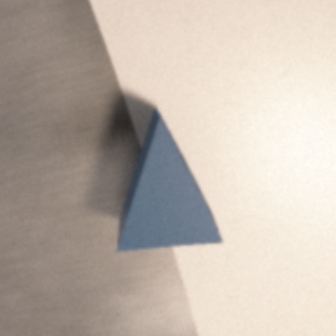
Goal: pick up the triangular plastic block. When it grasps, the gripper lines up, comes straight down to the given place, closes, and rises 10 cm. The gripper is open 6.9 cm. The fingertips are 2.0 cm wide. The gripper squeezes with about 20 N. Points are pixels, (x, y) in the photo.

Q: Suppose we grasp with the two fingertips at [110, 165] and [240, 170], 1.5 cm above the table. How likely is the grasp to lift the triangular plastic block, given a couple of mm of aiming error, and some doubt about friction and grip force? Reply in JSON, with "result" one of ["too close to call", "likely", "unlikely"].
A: {"result": "likely"}
